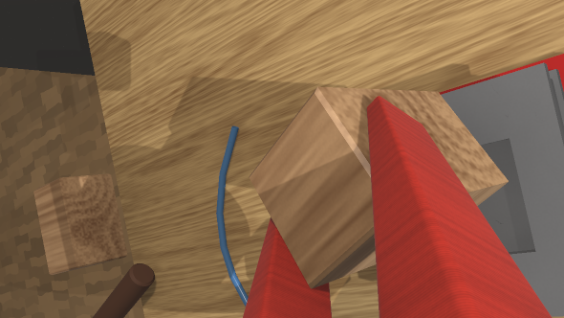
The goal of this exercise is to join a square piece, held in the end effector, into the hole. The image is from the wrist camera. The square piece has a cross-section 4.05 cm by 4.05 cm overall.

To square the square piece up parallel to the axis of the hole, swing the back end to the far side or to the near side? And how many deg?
8° to the near side
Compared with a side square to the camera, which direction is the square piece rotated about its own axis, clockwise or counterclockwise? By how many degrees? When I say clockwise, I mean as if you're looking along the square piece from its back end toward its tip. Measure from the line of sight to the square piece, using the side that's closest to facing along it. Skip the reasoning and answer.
28° counterclockwise
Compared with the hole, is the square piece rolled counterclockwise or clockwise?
Counterclockwise
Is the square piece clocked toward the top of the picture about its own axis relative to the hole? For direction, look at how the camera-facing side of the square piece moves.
Yes
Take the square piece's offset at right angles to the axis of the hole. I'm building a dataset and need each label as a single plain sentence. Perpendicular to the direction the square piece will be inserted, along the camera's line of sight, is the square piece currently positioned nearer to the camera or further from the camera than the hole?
It is positioned further from the camera.
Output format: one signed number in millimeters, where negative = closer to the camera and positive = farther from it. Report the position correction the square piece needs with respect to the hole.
-4
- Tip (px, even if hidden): (434, 169)
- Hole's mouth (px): (466, 203)
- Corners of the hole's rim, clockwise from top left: (407, 162), (509, 138), (535, 251), (428, 262)
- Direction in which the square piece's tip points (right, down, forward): [0.69, -0.09, 0.72]
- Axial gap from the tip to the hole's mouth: 13 mm
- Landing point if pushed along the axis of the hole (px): (447, 167)
